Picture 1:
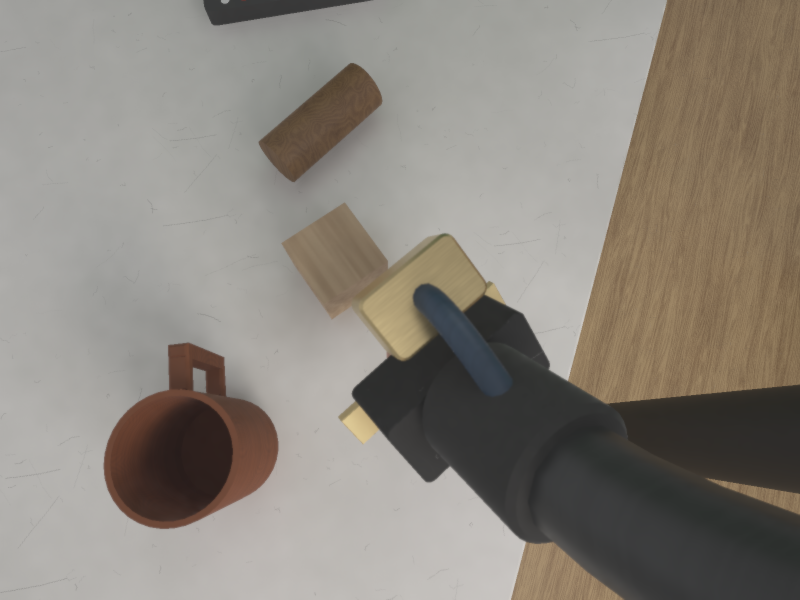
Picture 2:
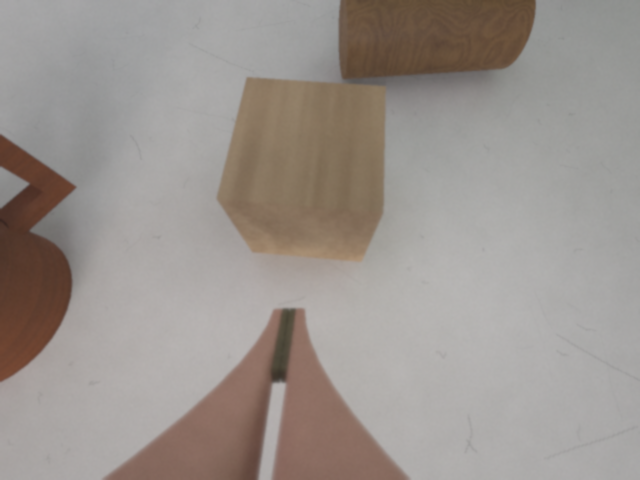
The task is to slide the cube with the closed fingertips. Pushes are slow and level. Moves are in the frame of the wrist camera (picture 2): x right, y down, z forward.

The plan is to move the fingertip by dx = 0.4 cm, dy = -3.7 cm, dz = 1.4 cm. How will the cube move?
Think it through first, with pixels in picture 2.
The push goes from (289, 313) to (303, 206).
In picture 2, it goes mostly up.
The center of mass is at (310, 179). Projected to the push's height, it's at (309, 169).
The push's line passes through the center of mass.
Pushing up, through the center of mass, slides it with almost no turn.
Answer: It slides along with almost no turn.

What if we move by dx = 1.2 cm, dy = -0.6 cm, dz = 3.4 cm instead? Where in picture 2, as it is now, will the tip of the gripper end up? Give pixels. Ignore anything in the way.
(325, 280)

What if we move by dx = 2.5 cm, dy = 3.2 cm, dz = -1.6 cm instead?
(374, 444)

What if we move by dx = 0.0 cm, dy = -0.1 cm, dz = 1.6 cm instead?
(294, 299)
